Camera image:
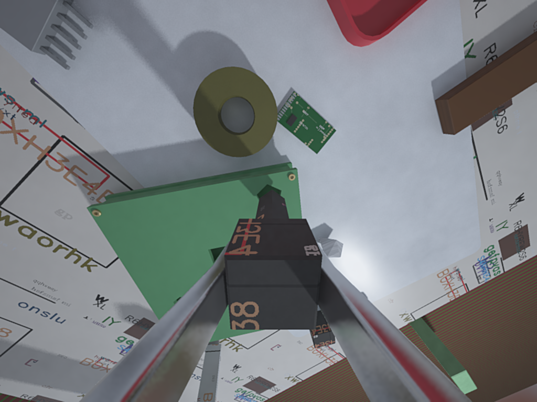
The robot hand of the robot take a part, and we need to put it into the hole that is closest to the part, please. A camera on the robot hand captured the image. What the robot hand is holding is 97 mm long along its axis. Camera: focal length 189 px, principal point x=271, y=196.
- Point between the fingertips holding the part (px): x=272, y=256
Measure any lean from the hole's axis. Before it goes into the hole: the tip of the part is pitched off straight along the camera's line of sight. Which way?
Away from the lens
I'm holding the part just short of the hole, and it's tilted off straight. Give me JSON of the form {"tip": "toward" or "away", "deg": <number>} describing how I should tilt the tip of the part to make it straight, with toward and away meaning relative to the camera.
{"tip": "toward", "deg": 9}
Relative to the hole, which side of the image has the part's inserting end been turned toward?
Right
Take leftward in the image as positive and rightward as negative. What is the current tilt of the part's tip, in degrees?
-5°
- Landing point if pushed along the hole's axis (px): x=270, y=197
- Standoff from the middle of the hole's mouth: 0.79 cm
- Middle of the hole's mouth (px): x=269, y=196
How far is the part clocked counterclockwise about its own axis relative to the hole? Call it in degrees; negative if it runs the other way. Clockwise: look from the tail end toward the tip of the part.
-9
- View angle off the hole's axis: 25°
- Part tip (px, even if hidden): x=271, y=201
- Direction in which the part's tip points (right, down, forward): [0.00, -0.29, 0.96]
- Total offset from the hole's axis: 0.17 cm
